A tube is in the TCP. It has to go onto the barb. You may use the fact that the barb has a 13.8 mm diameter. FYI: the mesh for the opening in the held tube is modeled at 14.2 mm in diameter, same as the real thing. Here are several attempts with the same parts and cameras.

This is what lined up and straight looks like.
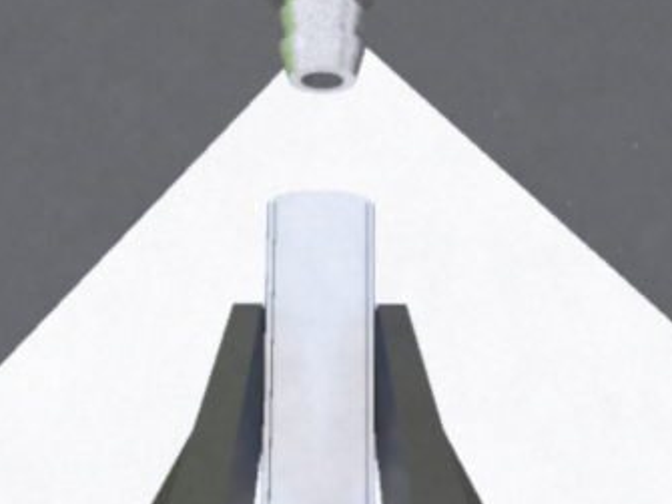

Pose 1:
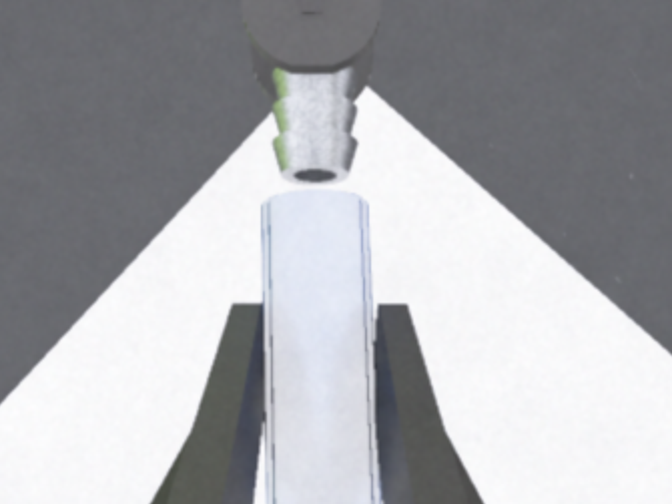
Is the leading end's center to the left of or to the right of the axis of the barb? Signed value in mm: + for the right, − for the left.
0.0
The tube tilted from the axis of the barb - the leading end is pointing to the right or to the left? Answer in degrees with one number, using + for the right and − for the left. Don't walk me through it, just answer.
-2
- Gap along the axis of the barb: 5.7 mm

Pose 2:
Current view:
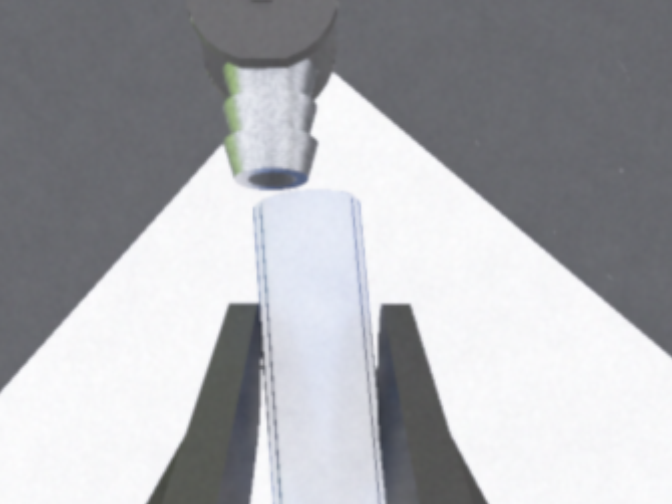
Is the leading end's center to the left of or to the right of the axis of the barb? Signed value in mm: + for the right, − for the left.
5.1
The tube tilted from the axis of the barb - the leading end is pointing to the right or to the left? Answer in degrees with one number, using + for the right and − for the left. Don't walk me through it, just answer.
-3
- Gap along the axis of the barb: 1.2 mm

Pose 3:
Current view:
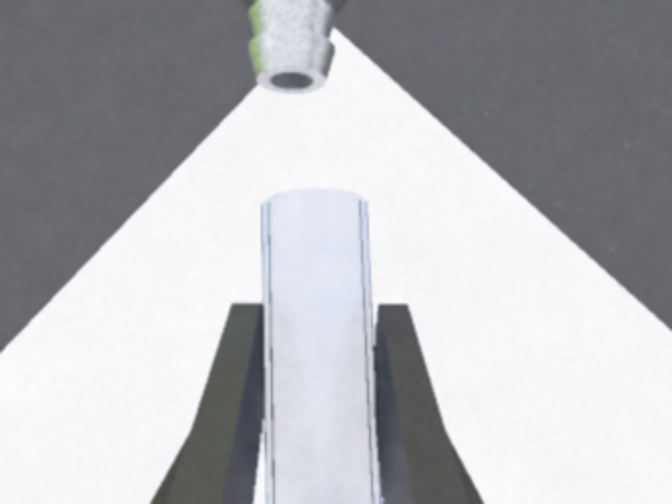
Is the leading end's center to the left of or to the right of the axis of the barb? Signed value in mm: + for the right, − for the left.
3.7
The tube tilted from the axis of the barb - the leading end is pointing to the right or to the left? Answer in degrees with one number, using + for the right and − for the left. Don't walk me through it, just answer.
-2
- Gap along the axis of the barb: 19.3 mm

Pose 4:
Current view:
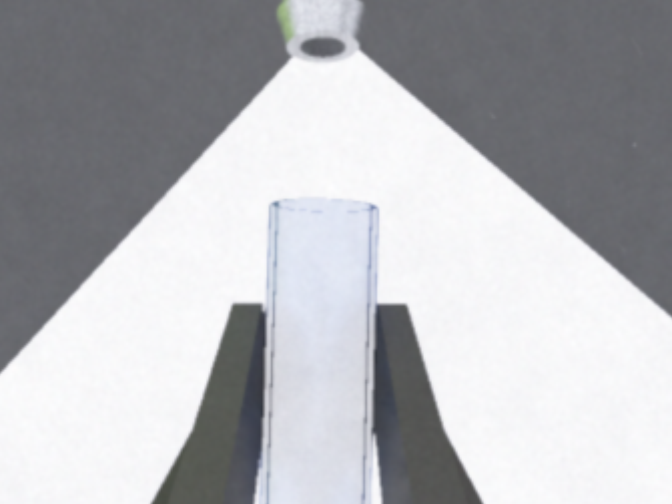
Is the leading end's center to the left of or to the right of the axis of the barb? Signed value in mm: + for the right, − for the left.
-0.2
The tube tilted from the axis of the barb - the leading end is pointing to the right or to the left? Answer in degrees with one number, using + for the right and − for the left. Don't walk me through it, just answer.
3
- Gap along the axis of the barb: 23.1 mm

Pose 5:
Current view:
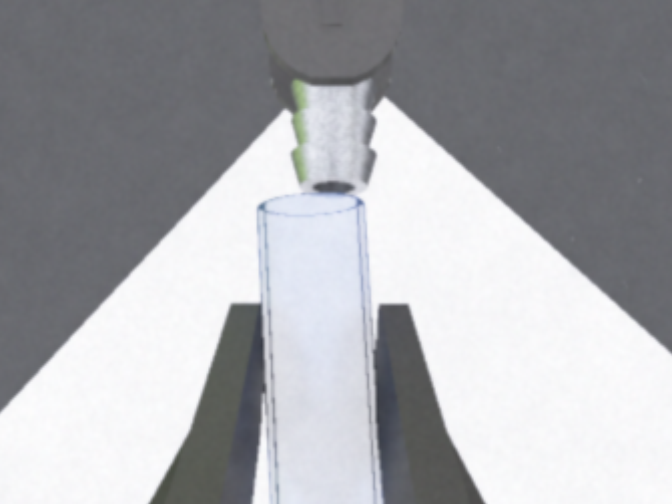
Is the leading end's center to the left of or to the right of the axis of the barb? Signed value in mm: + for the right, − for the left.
-3.4
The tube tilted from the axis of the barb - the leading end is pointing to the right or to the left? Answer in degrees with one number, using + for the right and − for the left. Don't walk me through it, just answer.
-4
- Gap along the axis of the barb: 4.2 mm

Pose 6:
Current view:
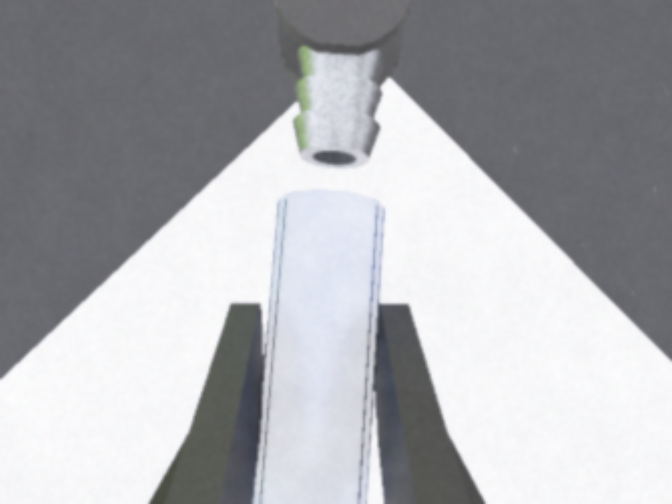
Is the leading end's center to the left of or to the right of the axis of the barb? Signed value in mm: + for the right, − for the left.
0.1
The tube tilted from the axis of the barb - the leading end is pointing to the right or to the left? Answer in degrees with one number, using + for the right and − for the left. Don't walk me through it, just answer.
0
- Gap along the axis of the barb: 7.5 mm

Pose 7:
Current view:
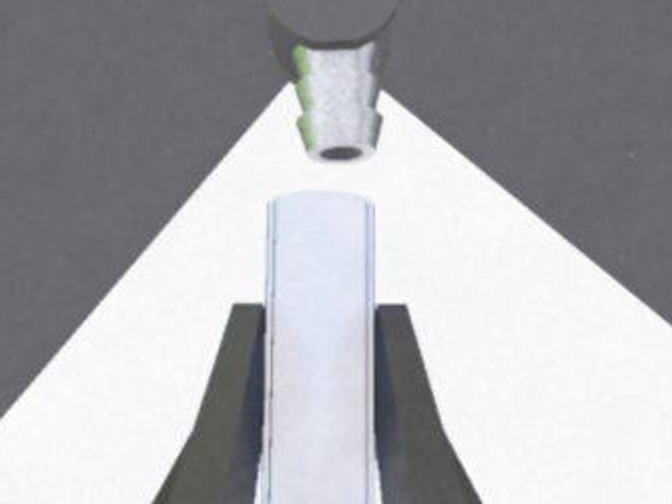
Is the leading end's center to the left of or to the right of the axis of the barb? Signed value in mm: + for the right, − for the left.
-3.4
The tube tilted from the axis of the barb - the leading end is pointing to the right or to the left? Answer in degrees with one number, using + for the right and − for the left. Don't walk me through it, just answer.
3
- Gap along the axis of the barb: 8.2 mm
